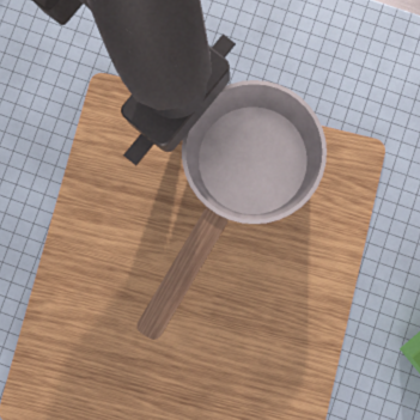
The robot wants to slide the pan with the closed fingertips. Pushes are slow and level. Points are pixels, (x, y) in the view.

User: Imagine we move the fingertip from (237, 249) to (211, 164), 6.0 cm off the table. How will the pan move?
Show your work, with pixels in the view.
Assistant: In the view, it goes mostly up.
The center of mass is at (248, 164). Projected to the push's height, it's at (249, 159).
The push's line passes left of the center of mass.
Pushing up, left of the center of mass, turns it clockwise.
Answer: It slides, and turns clockwise by about 35° (seen from above).
